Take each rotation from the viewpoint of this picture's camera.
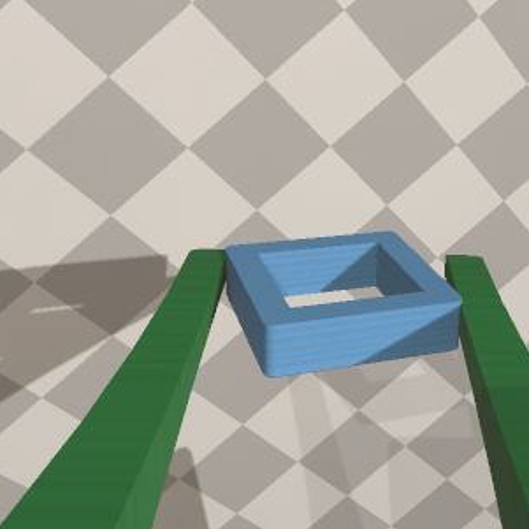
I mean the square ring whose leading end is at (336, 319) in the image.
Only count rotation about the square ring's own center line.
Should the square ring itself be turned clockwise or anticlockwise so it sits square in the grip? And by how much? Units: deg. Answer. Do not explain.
clockwise, 18.1°
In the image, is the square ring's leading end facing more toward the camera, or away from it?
away
